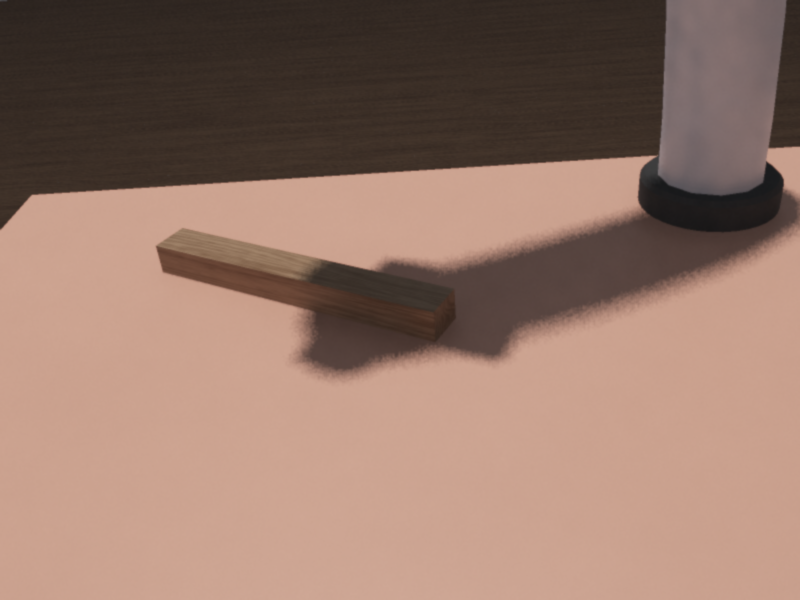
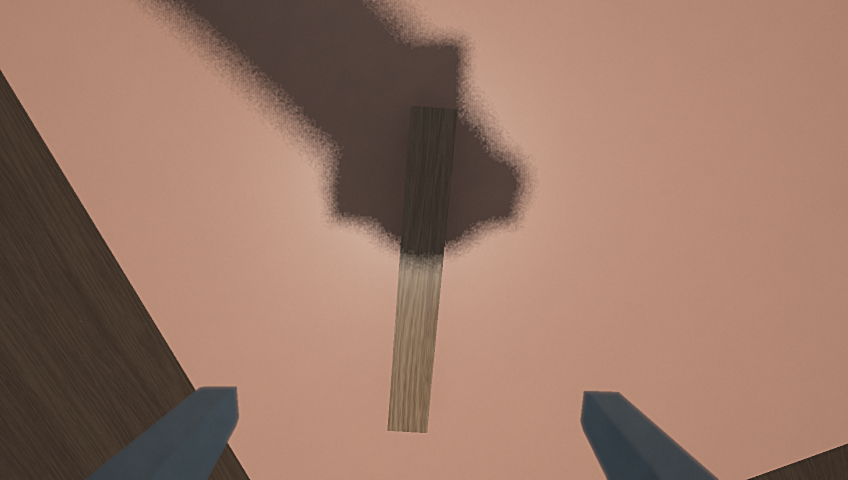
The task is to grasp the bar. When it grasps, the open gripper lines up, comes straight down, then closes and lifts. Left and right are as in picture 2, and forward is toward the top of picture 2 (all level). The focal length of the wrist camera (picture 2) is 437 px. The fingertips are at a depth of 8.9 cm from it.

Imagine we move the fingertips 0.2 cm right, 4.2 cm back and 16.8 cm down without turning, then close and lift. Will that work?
Yes
